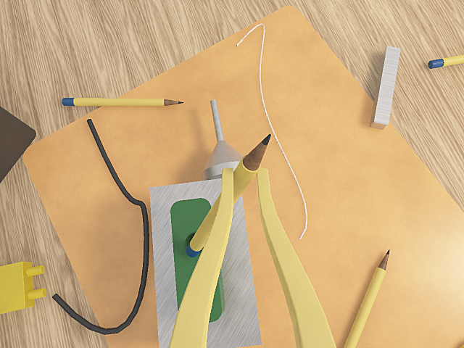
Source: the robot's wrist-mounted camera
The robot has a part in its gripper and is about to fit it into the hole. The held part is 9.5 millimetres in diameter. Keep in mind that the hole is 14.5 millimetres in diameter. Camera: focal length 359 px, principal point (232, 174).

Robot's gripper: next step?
Swing the part's back end 20 degrees left and 15 degrees down in the image, pivoting on its leading end. Shift the part 6.5 mm up in the image. Then guide it straight in.
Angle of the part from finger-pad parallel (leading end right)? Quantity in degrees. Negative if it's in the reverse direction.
-18
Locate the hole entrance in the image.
(194, 242)
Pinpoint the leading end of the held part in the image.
(191, 251)
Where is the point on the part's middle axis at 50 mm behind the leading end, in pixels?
(210, 224)
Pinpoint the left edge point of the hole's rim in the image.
(184, 242)
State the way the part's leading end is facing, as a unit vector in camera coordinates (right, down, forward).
[-0.31, 0.51, 0.80]
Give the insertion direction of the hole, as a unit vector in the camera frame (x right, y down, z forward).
[0.04, 0.28, 0.96]
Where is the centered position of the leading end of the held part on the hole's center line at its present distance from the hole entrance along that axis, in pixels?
(194, 242)
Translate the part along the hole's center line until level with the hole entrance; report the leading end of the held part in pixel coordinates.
(192, 251)
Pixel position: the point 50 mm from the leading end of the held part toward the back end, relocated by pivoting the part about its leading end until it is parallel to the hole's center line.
(179, 245)
